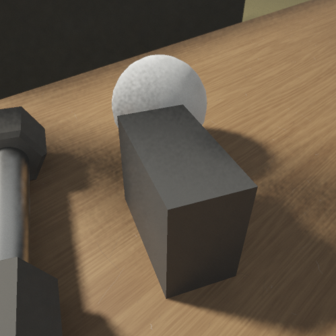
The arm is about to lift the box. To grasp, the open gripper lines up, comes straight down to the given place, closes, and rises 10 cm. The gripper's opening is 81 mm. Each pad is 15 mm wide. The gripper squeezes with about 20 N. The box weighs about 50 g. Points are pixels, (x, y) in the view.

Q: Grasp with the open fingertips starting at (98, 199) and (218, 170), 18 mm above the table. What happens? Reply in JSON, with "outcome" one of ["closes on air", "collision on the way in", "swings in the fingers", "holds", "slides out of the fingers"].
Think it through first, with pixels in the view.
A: Way in: clear.
The fingers overlap it by 45 mm from their tips.
Width at the pads: 39 mm
Once gripped, the pads press on it head-on.
Weight: about 50 g
Center of mass: (175, 194), 26 mm horizontally from the middle of where it's gripped
The pads can hold that.
Answer: {"outcome": "holds"}
